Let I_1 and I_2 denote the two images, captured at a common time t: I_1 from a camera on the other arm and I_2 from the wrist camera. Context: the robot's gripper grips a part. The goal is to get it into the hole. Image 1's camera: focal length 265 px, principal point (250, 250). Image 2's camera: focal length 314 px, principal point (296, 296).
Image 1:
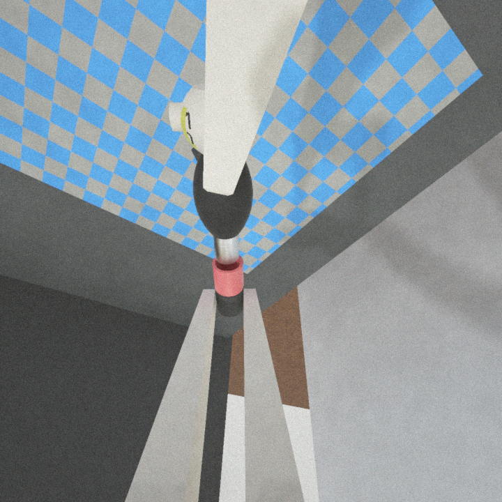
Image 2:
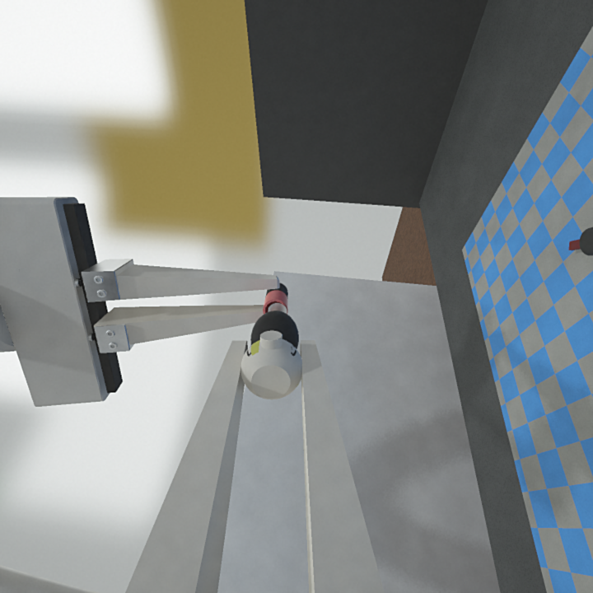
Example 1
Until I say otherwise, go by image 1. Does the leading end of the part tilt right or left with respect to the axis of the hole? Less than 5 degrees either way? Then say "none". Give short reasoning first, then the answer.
Leading end at (227, 256)
30 mm back along its center line: (223, 199)
If it were straight, that would be at (223, 199)
The difference has a component of 0.0 px right
At about 2.55 px/mm, that's 0.0 / 2.55 = 0.0 mm
Its tail end leans asin(0.0 / 30) = 0° that way
Final answer: none

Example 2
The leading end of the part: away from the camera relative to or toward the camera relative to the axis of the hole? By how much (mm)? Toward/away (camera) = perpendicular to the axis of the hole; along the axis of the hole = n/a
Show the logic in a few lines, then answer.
Image 1: leading end at (227, 256), hole at (227, 261)
Image 2: leading end at (277, 311), hole at (275, 310)
Let g be the gap along the axis, d the offset away from image 1's camera, and s the offset to the right in image 1
s ≈ -0.2 mm
In image 1 it looks 2.4 mm out along the axis: 0.74 g + 0.67 d = 2.4
In image 2 it looks 1.3 mm across the axis (right is positive): 0.98 d + 0.2 s = 1.3
Solving: g = 2.0 mm, d = 1.4 mm
Final answer: Away, 1.4 mm
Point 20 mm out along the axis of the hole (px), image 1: (225, 226)
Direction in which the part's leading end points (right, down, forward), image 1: [-0.01, 0.76, 0.64]
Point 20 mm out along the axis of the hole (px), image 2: (273, 325)
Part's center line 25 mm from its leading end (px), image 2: (275, 330)
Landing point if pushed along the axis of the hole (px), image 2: (277, 310)
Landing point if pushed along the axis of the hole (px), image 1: (227, 260)

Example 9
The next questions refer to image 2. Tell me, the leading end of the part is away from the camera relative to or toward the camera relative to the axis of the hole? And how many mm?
Toward, 0.4 mm
